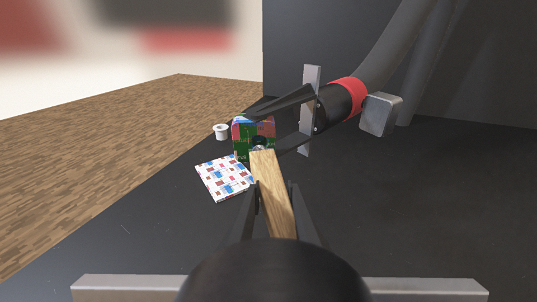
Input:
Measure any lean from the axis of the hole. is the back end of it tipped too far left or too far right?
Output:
right

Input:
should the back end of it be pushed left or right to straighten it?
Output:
left

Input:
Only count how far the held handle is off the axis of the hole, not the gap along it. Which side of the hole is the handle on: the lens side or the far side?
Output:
the far side

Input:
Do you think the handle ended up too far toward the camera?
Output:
No

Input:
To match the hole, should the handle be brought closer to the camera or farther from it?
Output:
Closer
